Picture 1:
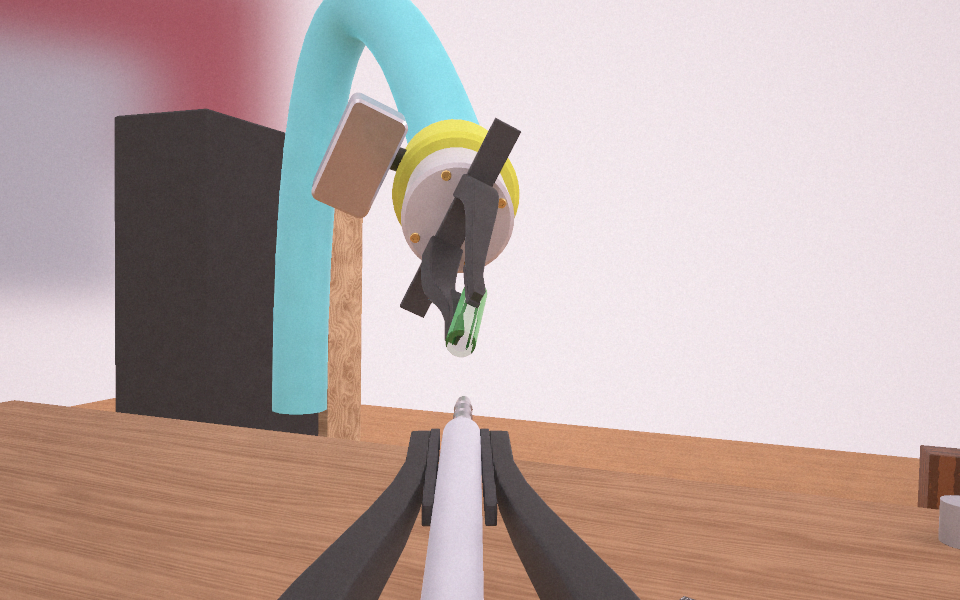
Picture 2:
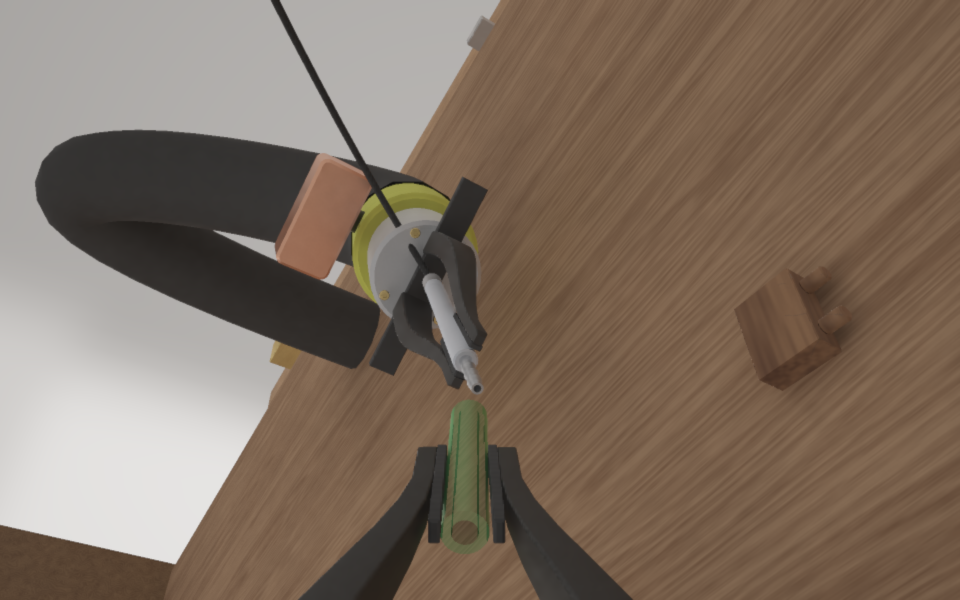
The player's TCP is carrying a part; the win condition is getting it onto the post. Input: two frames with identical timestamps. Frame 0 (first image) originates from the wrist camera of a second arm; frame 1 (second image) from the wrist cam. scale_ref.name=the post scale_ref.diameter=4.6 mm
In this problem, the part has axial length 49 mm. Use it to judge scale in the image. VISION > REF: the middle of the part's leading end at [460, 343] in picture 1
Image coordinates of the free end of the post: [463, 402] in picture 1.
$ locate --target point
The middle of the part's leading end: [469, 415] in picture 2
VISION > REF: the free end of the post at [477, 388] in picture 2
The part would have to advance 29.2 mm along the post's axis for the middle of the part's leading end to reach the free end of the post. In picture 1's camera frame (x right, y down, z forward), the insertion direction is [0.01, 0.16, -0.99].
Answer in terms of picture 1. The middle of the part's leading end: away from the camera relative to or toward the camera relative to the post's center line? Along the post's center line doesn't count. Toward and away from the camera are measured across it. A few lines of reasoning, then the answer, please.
Picture 1: leading end at [460, 343], post at [463, 402]
Picture 2: leading end at [469, 415], post at [477, 388]
Let g be the gap along the axis, d the offset away from picture 1's camera, and s the offset to the right in picture 1
s ≈ -2.0 mm
In picture 1 it looks 16.8 mm out along the axis: 0.3 g - 0.95 d - 0.02 s = 16.8
In picture 2 it looks 5.3 mm out along the axis: 0.41 g + 0.65 d + 0.64 s = 5.3
Solving: g = 29.3 mm, d = -8.4 mm
Answer: Toward

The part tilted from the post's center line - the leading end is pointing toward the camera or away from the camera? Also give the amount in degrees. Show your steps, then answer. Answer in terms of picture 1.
Leading end at [460, 343]
30 mm back along its center line: [470, 310]
If it were straight, that would be at [462, 323]
The difference has a component of 13.6 px toward the camera
At about 2.99 px/mm, that's 13.6 / 2.99 = 4.5 mm
Its rear end leans asin(4.5 / 30) = 9° that way, so its leading end points away from the camera
Answer: Away, 9°
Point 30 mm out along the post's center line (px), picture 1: [465, 371]
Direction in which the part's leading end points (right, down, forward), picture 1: [-0.08, 0.30, -0.95]
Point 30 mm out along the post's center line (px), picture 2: [497, 434]
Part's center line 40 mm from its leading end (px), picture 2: [465, 505]
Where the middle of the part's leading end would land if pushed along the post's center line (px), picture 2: [453, 373]
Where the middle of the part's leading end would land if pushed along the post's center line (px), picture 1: [457, 369]

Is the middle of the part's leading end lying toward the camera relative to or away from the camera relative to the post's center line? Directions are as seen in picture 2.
Toward

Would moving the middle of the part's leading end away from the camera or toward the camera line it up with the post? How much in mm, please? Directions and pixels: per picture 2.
Away, 7.3 mm
